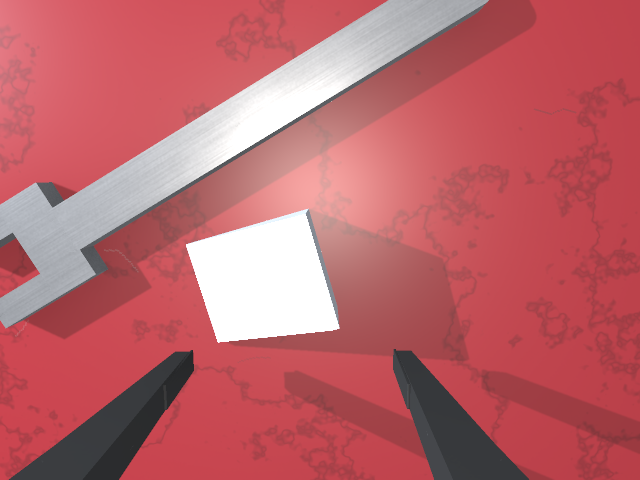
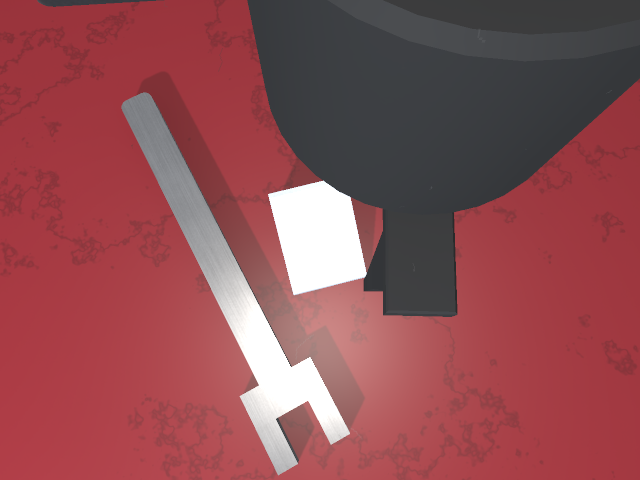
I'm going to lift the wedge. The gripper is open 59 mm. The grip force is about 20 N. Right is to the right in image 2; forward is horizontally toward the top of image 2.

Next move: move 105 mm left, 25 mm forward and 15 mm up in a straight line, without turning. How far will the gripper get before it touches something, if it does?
All the way
